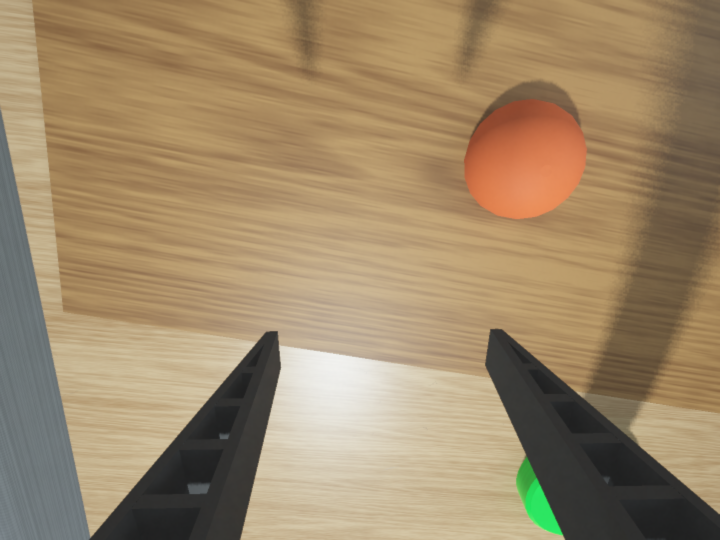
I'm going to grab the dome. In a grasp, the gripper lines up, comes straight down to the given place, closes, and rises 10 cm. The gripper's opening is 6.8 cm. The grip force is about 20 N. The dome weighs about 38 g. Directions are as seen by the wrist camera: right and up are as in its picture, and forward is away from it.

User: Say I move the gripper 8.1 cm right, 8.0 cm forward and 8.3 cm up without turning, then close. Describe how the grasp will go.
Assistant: It's held firmly, and lifts cleanly.

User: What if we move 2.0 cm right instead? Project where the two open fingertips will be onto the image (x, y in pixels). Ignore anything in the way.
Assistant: [341, 349] and [548, 347]

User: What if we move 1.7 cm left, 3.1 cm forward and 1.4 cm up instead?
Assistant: [252, 300] and [420, 299]
